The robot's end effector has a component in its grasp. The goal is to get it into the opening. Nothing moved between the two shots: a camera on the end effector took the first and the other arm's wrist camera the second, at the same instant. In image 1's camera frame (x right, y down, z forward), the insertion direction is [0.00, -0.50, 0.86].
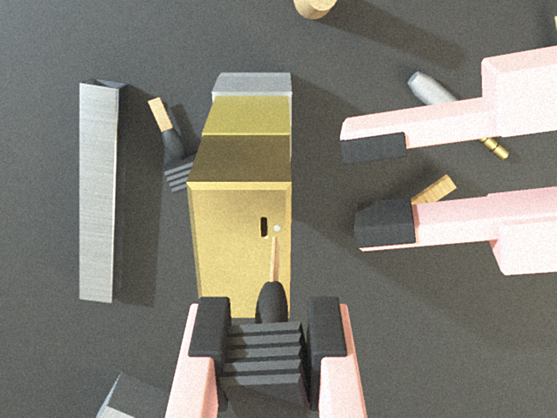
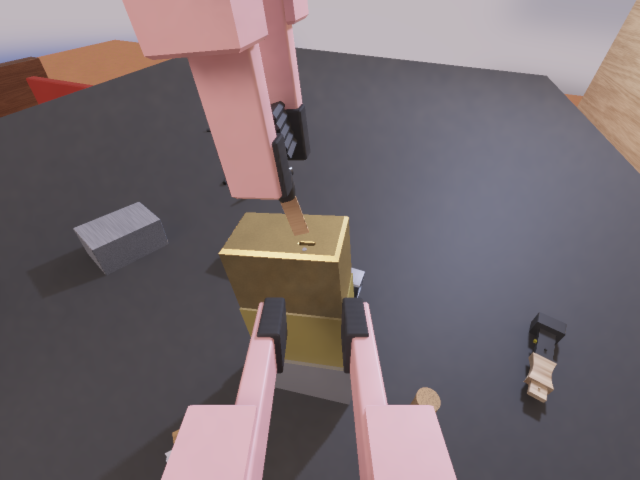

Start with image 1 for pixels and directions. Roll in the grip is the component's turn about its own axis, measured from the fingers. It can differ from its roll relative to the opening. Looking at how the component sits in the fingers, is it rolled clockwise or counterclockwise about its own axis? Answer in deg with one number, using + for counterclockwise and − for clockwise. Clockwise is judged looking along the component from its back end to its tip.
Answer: 10
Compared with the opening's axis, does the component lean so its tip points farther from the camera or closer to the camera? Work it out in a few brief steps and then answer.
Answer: Tip at (276, 243)
50 mm back along its center line: (266, 400)
If it were straight, that would be at (275, 373)
The difference has a component of 31.8 px farther from the camera
At about 3.02 px/mm, that's 31.8 / 3.02 = 10.5 mm
Its back end leans asin(10.5 / 50) = 12° that way, so its tip points closer to the camera
Final answer: closer
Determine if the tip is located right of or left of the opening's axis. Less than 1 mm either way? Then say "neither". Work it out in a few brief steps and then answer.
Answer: Tip at (276, 243), opening at (263, 227)
Gap along the axis ≈ 9.0 mm
Pushed straight in, it lands at (276, 227)
Its miss has a component of 12.6 px right
Scale that way ≈ 3.1 px/mm
Offset = 12.6 / 3.1 = 4.1 mm
Final answer: right
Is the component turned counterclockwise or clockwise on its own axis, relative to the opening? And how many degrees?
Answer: counterclockwise, 9°
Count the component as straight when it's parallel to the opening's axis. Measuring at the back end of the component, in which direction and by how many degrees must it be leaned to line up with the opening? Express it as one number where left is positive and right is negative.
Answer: -2°
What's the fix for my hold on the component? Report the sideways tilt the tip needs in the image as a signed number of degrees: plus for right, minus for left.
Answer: -2°
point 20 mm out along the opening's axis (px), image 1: (262, 265)
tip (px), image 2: (301, 233)
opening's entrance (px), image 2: (306, 243)
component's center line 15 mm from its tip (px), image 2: (289, 203)
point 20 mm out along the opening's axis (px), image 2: (300, 206)
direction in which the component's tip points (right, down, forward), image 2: [0.29, 0.79, 0.54]
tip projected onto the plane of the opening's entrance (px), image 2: (304, 249)
